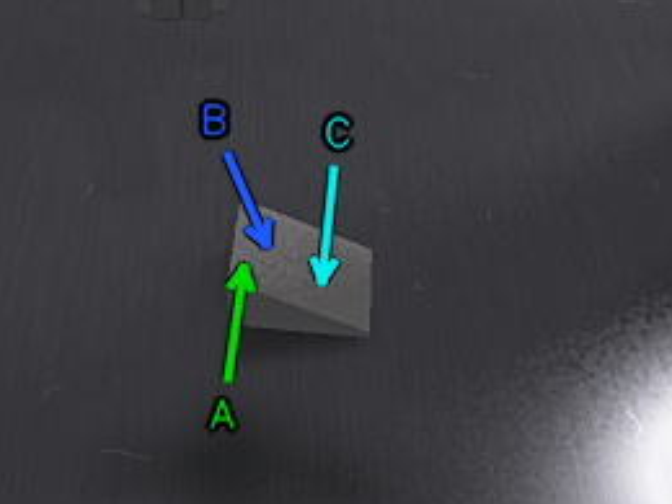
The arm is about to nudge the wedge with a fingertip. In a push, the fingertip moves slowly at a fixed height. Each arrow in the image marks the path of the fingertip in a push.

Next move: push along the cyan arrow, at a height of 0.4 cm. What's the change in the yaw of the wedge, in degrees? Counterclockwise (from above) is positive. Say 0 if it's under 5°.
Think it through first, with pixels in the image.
The push goes from (333, 168) to (321, 281).
In the image, it goes mostly down.
The center of mass is at (285, 272). Projected to the push's height, it's at (285, 279).
The push's line passes right of the center of mass.
Pushing down, right of the center of mass, turns it clockwise.
Answer: -34
